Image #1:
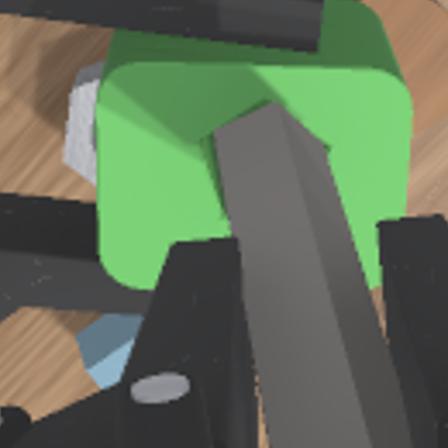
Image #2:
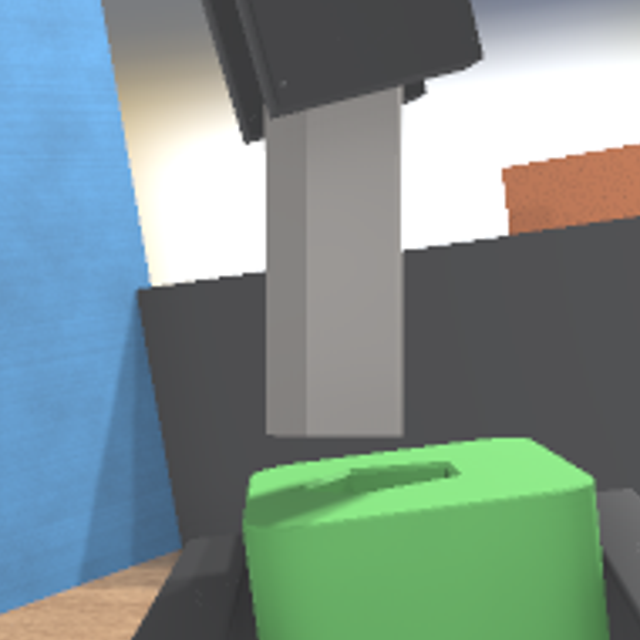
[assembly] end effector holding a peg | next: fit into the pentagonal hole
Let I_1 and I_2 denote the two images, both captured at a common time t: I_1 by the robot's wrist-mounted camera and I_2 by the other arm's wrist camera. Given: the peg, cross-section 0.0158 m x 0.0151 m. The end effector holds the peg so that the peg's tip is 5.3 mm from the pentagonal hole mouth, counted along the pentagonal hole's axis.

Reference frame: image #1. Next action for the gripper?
Tilt the peg's tail end 4.7 degrees left and 8.1 degrees to the near side, pivoting on its leading end. Roll it 8.8 degrees counterclockwise, as seen from its tail end. Move the peg 4.1 mm to the far side. Then push it straight in.

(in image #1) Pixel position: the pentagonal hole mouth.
(262, 165)

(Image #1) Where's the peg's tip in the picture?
(265, 153)

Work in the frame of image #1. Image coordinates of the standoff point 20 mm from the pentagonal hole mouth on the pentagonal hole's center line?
(266, 222)

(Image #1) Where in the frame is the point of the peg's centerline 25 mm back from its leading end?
(288, 249)

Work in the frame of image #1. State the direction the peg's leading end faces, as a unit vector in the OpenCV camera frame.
[-0.16, -0.51, 0.84]

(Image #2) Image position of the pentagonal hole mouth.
(380, 477)

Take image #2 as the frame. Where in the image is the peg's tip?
(339, 435)

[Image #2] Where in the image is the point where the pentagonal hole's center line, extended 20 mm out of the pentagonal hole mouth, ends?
(358, 301)

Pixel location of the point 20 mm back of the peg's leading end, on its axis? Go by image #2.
(339, 256)

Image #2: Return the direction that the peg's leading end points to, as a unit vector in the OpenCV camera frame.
[-0.01, 1.00, 0.06]

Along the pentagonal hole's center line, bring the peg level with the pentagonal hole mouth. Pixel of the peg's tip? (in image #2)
(345, 481)

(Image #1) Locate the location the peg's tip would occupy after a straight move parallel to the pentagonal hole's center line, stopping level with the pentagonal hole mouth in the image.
(264, 139)

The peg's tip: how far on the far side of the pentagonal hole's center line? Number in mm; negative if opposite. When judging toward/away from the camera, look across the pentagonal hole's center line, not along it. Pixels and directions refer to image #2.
-0.1
